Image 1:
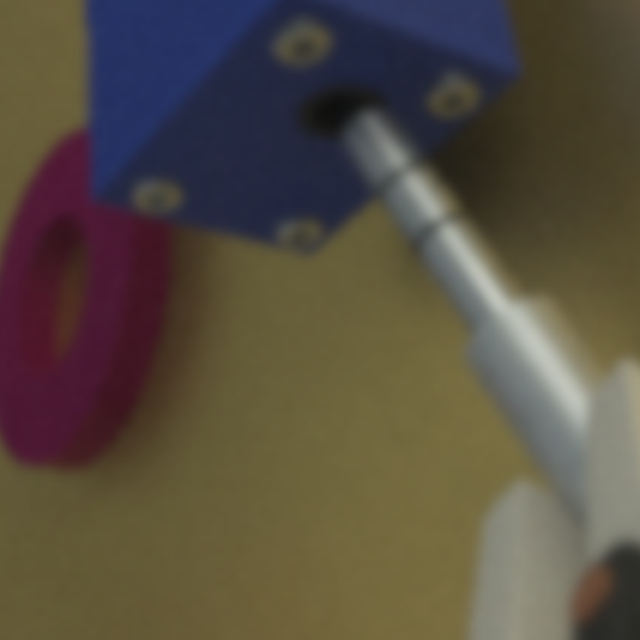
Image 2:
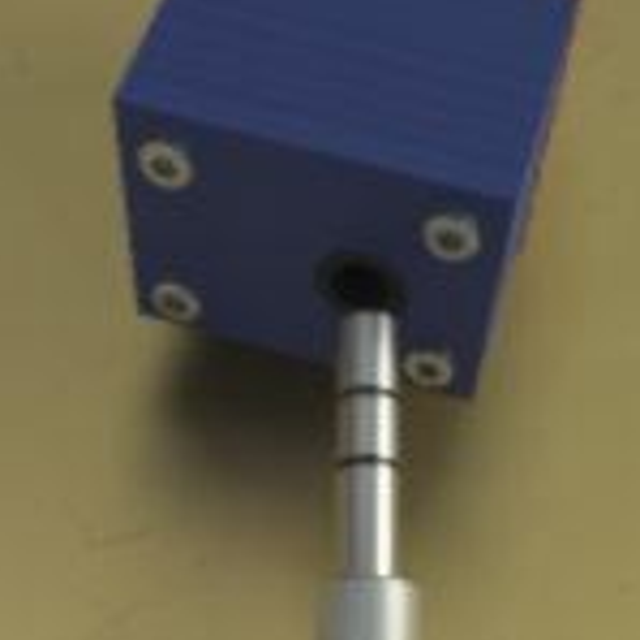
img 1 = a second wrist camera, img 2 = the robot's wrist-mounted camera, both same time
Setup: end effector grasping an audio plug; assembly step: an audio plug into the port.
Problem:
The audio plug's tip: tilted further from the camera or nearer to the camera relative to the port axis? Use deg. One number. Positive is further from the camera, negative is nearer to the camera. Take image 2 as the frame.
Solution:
-12

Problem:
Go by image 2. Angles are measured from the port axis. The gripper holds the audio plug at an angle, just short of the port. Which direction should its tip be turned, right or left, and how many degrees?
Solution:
Right, 18 degrees

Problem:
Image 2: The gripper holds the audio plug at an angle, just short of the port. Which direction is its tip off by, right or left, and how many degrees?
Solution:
Left, 18 degrees

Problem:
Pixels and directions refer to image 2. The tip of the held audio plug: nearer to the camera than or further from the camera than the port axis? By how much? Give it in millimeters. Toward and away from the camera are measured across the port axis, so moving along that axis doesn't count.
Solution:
further, 1.3 mm

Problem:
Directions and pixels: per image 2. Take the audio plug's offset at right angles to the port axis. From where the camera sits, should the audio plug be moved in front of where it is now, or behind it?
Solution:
in front
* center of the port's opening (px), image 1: (341, 112)
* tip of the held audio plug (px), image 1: (364, 126)
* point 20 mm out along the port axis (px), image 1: (366, 270)
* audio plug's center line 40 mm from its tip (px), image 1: (565, 411)
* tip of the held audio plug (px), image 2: (368, 318)
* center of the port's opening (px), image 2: (361, 287)
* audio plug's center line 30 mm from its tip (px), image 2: (367, 591)
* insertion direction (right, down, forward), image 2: [0.26, -0.86, 0.43]
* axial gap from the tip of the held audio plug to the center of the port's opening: 2.5 mm
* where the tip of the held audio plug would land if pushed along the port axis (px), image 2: (374, 300)
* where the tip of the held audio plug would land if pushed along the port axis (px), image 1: (361, 108)

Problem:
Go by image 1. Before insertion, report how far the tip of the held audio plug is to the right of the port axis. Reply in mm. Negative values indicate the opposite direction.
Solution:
2.2

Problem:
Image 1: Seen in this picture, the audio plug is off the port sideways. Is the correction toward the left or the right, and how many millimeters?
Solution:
Toward the left, 2.2 mm
